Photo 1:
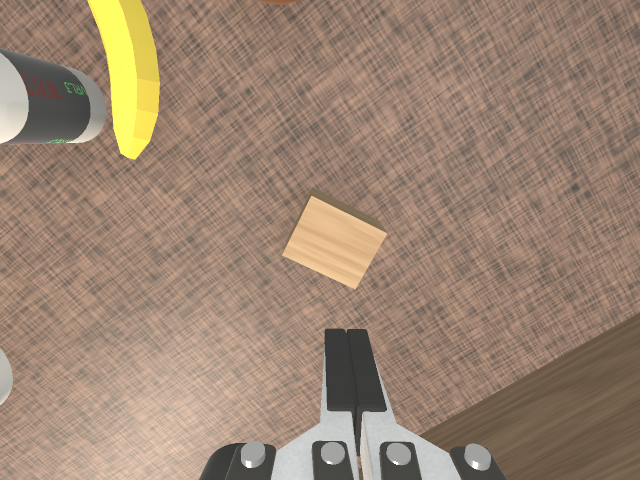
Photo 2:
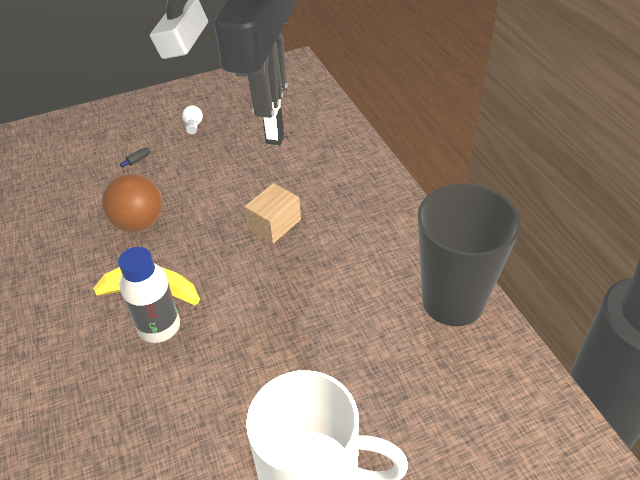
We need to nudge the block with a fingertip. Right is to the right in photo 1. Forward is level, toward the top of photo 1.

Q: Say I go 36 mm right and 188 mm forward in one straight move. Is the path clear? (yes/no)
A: yes
